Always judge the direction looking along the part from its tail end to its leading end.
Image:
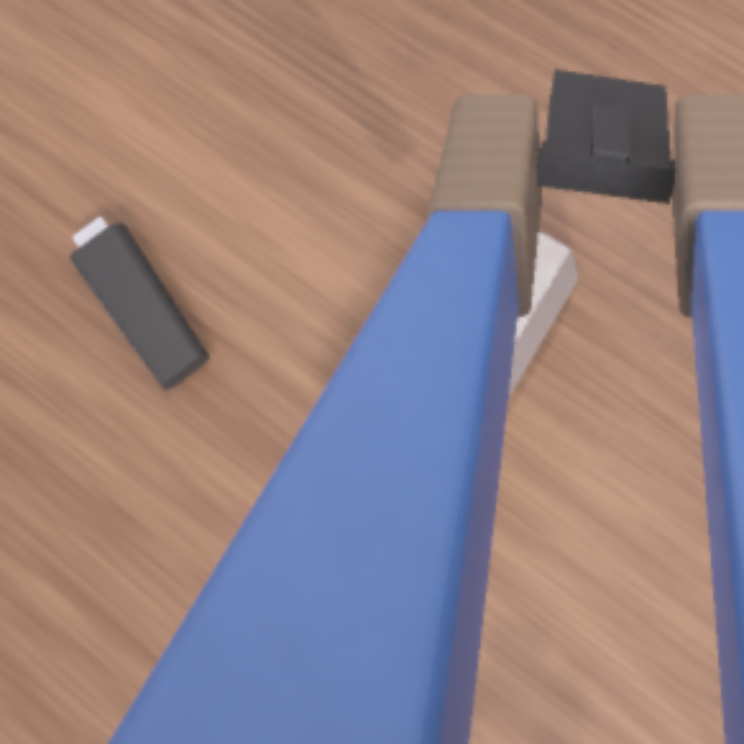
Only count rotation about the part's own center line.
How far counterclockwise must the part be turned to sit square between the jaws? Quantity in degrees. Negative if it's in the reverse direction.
10

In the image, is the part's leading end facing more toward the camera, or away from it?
away

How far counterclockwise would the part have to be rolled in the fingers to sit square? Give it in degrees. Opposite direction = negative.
10
